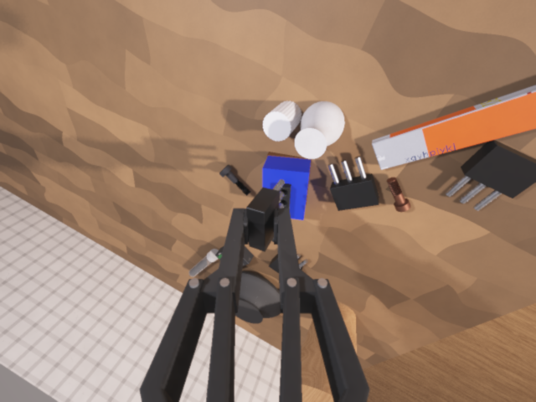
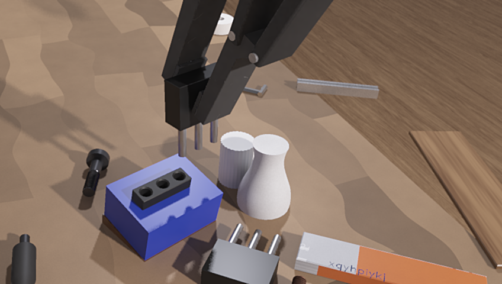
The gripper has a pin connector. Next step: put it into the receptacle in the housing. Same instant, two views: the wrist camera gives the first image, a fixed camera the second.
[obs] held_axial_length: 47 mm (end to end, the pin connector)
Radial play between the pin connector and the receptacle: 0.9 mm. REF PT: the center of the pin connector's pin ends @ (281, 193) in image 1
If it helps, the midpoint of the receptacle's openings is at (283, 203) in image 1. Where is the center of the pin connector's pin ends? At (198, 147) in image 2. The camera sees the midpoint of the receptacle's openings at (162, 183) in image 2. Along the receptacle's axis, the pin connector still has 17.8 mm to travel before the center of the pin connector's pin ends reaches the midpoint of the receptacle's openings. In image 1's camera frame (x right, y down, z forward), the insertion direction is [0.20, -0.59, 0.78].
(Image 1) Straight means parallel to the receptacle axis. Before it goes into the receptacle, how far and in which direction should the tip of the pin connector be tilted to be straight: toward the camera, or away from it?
2° away from the camera
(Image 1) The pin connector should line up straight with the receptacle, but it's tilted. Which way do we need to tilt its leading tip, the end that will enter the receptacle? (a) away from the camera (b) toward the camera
a
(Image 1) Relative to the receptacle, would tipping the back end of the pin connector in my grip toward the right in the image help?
Yes
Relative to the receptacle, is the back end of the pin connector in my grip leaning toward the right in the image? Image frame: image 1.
No
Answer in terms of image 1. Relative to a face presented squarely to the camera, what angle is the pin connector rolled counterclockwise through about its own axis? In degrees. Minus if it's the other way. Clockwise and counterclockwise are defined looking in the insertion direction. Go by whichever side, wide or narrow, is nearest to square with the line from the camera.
26
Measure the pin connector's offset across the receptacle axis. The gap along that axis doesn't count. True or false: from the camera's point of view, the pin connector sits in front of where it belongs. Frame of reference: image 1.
True
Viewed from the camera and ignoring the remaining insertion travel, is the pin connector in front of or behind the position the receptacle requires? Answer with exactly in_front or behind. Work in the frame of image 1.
in_front
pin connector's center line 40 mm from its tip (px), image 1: (260, 224)
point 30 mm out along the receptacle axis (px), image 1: (277, 224)
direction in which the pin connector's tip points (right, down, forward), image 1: [0.41, -0.56, 0.72]
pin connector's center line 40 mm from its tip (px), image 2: (198, 86)
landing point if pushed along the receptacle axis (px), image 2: (193, 169)
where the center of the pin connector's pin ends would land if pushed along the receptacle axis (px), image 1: (284, 182)
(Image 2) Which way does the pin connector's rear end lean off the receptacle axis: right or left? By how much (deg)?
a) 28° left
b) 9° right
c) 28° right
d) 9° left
d
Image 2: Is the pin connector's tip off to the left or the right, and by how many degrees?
The right, 9°
